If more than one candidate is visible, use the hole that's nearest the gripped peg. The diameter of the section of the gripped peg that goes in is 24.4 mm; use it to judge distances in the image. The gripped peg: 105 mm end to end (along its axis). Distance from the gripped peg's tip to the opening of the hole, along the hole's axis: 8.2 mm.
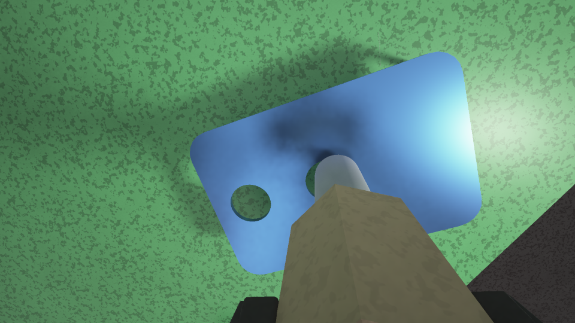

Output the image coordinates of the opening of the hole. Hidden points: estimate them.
(327, 181)
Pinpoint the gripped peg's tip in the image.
(337, 175)
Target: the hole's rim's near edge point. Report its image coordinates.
(320, 161)
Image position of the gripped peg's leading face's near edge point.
(330, 155)
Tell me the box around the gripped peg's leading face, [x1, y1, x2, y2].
[315, 154, 359, 195]
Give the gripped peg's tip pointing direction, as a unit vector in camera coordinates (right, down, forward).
[0.10, -0.30, 0.95]
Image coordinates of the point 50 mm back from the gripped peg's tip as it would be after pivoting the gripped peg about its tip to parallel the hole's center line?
(355, 224)
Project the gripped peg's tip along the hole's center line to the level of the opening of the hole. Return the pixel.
(335, 171)
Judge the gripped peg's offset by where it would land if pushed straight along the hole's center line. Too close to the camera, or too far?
Too close.
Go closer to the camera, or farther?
Farther.
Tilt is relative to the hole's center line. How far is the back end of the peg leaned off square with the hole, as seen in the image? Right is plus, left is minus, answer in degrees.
-3°
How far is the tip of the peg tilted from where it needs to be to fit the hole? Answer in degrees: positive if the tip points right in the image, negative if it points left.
+3°
